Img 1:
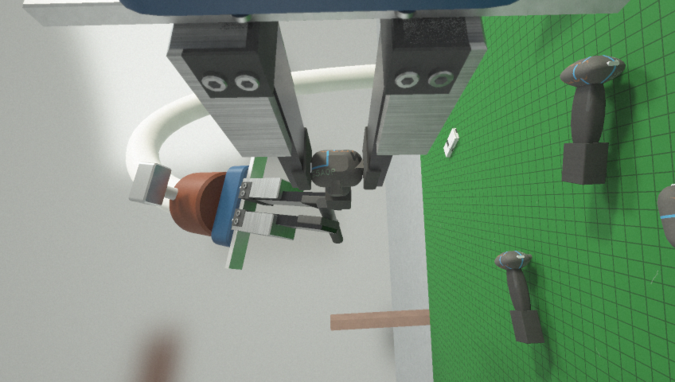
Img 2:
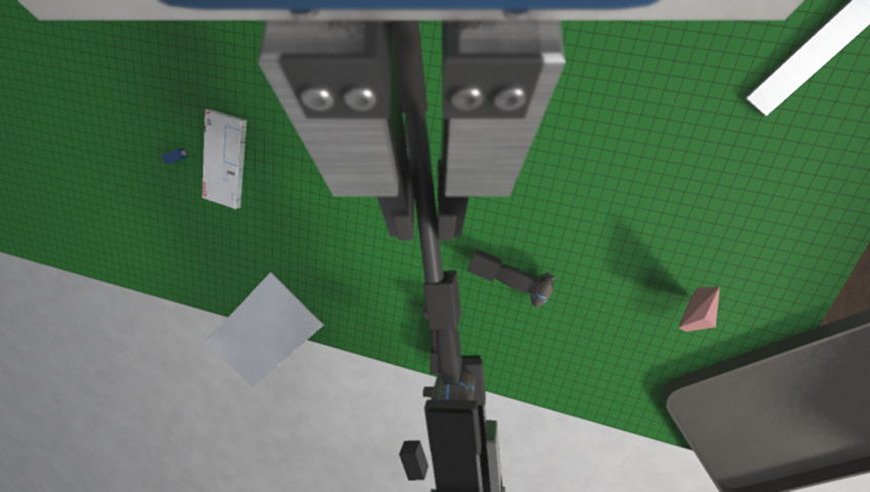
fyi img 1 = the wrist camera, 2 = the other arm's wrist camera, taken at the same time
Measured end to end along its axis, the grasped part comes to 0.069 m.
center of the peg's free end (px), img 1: (323, 202)
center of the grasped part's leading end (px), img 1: (338, 200)
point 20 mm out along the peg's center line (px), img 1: (320, 194)
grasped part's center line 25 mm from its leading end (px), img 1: (338, 189)
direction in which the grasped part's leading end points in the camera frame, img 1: [0.02, 0.31, 0.95]
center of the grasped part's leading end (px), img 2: (440, 276)
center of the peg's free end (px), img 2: (434, 278)
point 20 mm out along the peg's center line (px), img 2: (438, 319)
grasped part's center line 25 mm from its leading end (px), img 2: (446, 324)
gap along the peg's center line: 3.6 mm
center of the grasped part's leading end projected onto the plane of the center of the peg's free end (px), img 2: (439, 269)
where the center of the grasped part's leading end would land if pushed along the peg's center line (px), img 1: (339, 201)
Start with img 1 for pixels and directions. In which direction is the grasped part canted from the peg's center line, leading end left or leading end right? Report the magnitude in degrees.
2° left
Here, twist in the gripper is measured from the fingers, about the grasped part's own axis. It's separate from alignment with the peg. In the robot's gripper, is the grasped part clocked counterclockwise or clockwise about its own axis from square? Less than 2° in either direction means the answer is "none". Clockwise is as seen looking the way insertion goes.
none
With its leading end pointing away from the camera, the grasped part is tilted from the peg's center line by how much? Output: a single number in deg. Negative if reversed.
+1
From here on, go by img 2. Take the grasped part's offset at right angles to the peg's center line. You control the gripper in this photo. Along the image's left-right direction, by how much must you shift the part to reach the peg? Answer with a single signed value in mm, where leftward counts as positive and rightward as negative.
+3.0 mm
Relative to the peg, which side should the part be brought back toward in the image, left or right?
Left
